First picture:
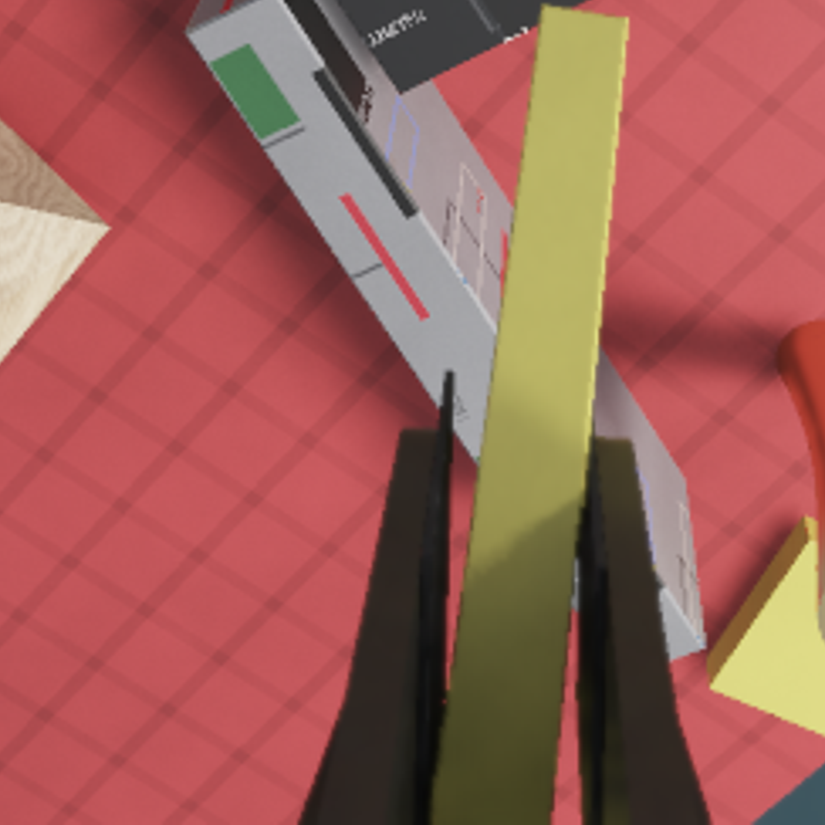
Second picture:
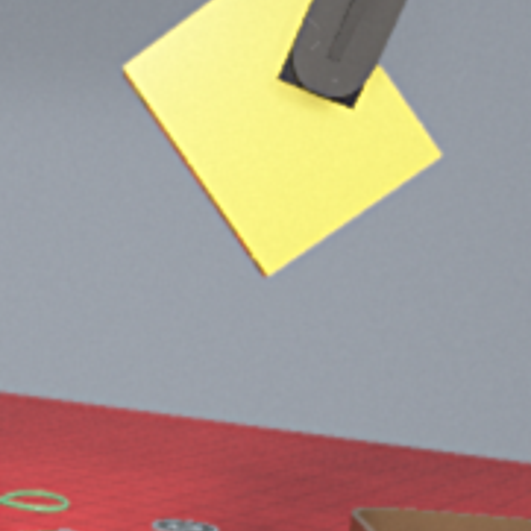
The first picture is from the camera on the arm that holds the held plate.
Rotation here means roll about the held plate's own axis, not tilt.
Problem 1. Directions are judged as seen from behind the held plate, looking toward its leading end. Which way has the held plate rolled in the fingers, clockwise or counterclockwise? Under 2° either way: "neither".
clockwise
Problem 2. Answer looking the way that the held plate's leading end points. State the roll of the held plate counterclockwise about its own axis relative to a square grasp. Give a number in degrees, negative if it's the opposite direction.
-7
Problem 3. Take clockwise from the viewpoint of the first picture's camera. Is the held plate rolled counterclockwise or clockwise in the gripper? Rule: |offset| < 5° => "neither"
clockwise
